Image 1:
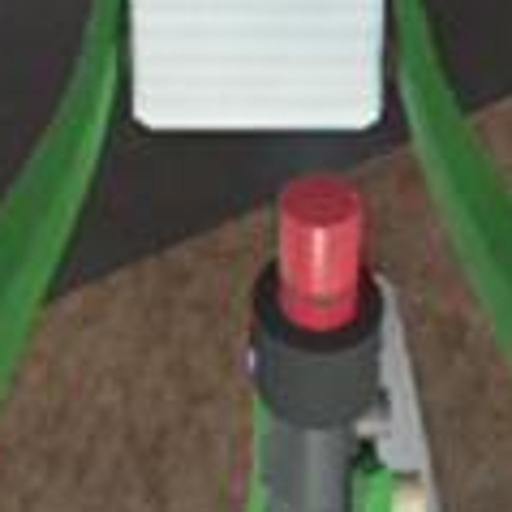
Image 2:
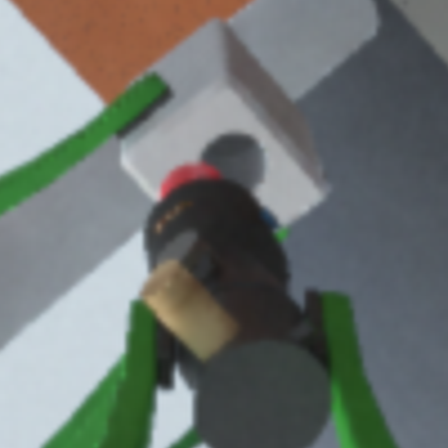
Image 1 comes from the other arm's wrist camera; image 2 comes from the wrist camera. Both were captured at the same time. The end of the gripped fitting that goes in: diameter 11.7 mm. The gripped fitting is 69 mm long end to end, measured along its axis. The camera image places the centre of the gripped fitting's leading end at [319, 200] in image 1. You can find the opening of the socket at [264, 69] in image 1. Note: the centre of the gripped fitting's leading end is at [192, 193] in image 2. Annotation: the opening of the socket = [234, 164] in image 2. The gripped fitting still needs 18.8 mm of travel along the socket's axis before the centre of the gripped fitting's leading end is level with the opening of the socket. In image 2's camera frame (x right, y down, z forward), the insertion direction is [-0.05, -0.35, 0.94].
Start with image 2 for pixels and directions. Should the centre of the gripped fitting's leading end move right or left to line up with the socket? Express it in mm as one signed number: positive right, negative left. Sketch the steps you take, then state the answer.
Leading end at [192, 193], socket at [234, 164]
Gap along the axis ≈ 18.8 mm
Pushed straight in, it lands at [188, 150]
Its miss has a component of 43.3 px left
Scale that way ≈ 5.24 px/mm
Offset = 43.3 / 5.24 = 8.3 mm
Answer: 8.3
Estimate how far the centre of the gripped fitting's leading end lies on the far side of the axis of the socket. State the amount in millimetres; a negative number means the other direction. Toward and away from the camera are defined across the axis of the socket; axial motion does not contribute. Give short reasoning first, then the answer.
Image 2: leading end at [192, 193], socket at [234, 164]
Image 1: leading end at [319, 200], socket at [264, 69]
Let g be the gap along the axis, d the offset away from image 2's camera, and s the offset to the right in image 2
s ≈ -8.3 mm
In image 2 it looks 3.6 mm out along the axis: 0.42 g + 0.91 d + 0.04 s = 3.6
In image 1 it looks 18.6 mm out along the axis: 0.87 g + 0.27 d - 0.42 s = 18.6
Solving: g = 18.7 mm, d = -4.3 mm
Answer: -4.3
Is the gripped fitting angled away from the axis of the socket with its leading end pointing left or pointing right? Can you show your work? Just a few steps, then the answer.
Leading end at [192, 193]
50 mm back along its center line: [237, 329]
If it were straight, that would be at [207, 355]
The difference has a component of 33.2 px right
At about 7.44 px/mm, that's 33.2 / 7.44 = 4.5 mm
Its back end leans asin(4.5 / 50) = 5° that way, so its leading end points left
Answer: left
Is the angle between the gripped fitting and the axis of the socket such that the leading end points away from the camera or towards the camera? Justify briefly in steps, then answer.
If it were straight, the gripped fitting would be seen about 26° from end-on
It's seen about 23° from end-on
Its back end leans 26 - 23 = 3° towards the camera, so its leading end points away from the camera
Answer: away
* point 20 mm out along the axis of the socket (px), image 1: [264, 187]
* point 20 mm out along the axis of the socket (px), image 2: [242, 212]
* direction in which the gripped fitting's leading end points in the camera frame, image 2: [-0.13, -0.27, 0.95]
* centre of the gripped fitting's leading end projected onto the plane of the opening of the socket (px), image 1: [321, 86]
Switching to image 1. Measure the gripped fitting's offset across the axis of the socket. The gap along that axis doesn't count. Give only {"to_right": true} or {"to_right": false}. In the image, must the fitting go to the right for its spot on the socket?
{"to_right": false}
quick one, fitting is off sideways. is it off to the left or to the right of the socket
to the right
